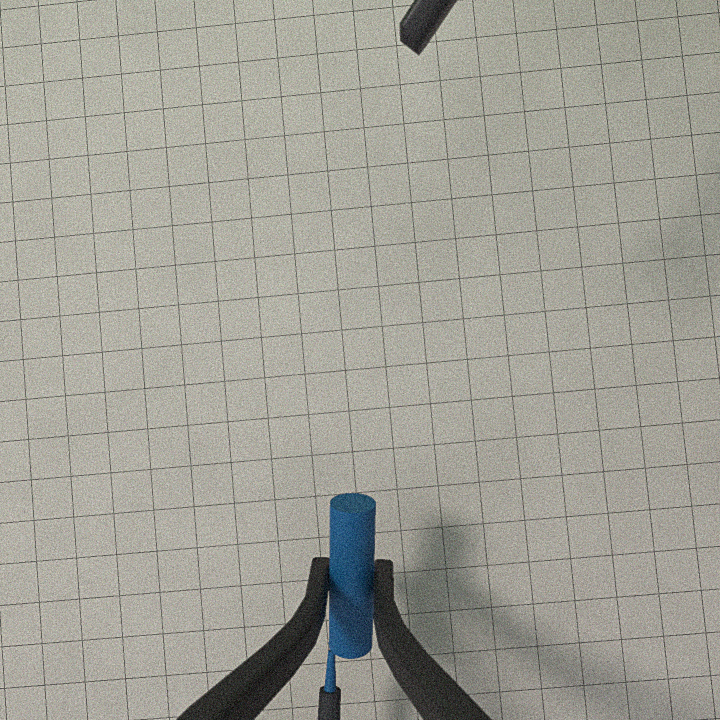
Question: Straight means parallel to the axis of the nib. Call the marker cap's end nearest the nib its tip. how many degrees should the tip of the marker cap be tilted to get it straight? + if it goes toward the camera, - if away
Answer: +16°
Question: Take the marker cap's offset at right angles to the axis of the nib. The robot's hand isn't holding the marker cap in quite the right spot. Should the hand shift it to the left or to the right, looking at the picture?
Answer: It should shift it to the left.
